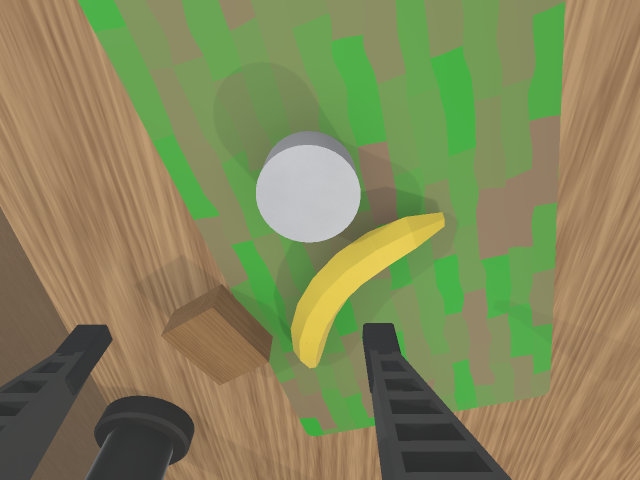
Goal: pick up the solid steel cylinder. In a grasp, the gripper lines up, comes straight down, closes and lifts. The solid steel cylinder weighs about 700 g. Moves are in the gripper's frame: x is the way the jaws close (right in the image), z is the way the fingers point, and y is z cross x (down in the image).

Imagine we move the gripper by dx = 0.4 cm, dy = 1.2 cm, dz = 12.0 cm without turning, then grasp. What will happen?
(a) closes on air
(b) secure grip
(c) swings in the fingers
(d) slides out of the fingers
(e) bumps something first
e
